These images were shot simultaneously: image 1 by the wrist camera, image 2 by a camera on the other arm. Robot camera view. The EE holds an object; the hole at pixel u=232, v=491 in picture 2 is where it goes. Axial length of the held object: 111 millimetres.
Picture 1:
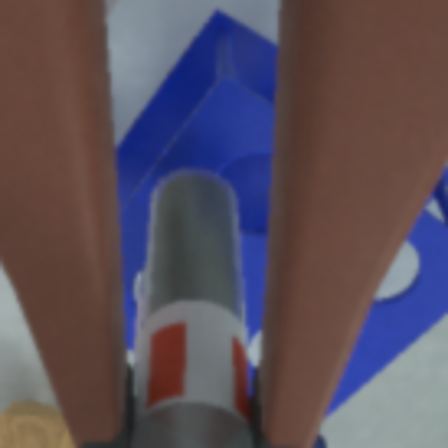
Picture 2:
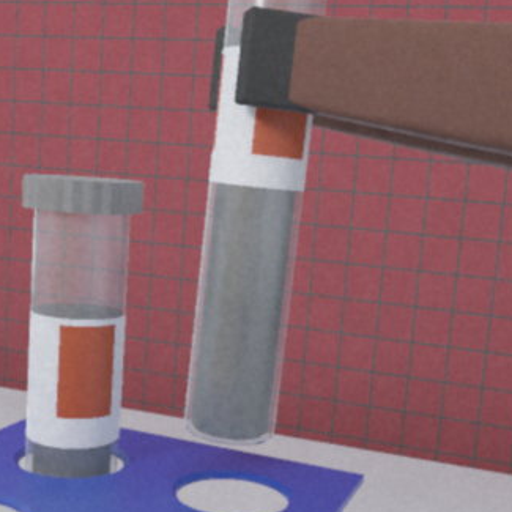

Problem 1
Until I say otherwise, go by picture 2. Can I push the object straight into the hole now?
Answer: Not yet. Tilt the object's tail end 2° to the left, pivoting on its tip. Move the object 1.9 mm to the right and 16.3 mm nearer to the camera. Then slide it straight in.
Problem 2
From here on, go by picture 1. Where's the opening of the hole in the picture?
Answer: (260, 195)
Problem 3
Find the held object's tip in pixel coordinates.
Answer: (194, 202)
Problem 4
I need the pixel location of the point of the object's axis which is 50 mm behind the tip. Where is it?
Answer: (193, 327)
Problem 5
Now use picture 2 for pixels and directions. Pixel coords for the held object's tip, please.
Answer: (228, 432)
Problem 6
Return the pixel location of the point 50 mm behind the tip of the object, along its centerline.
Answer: (253, 209)
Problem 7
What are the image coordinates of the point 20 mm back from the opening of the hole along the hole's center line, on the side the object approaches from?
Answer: (239, 398)
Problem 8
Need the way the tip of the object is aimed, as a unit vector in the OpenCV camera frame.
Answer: [-0.11, 0.98, 0.14]
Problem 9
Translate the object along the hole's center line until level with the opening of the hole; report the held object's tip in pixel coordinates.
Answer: (226, 464)
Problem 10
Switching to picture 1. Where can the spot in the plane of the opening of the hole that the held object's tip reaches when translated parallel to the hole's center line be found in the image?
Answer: (194, 187)
